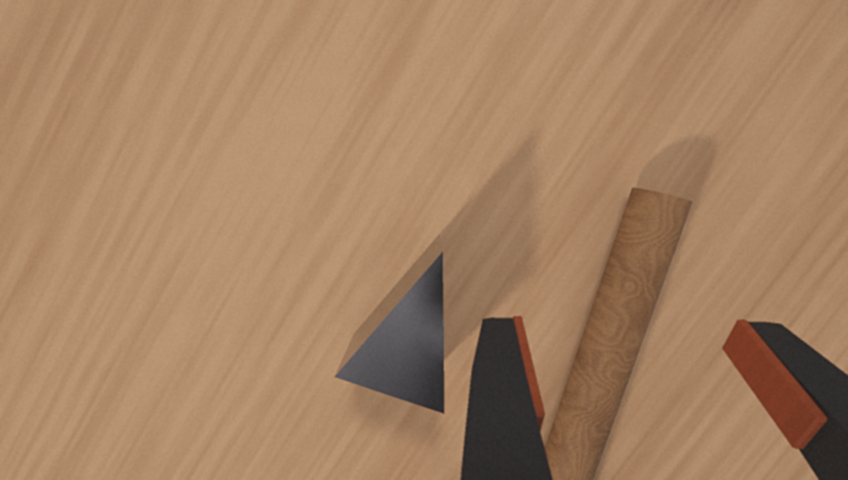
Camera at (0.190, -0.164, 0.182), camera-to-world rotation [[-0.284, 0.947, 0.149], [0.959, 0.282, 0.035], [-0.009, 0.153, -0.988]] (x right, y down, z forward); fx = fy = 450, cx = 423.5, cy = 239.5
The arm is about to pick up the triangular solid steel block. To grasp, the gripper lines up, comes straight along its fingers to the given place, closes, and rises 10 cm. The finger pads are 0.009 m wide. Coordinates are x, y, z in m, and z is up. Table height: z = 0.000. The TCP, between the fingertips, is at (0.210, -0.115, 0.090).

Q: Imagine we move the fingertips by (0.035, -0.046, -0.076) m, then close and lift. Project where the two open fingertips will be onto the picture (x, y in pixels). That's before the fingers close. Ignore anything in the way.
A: (338, 312) and (452, 313)

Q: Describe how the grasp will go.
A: It's held firmly, and lifts cleanly.

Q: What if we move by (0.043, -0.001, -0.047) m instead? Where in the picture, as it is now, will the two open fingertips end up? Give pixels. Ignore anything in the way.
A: (447, 398) and (580, 400)

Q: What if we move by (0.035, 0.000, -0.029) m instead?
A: (460, 404) and (614, 407)

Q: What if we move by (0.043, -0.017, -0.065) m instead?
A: (402, 361) and (522, 363)

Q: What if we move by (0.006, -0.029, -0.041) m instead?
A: (394, 274) and (540, 276)

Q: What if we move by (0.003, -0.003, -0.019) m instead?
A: (488, 310) and (662, 312)

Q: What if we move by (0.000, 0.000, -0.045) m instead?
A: (490, 278) and (631, 280)
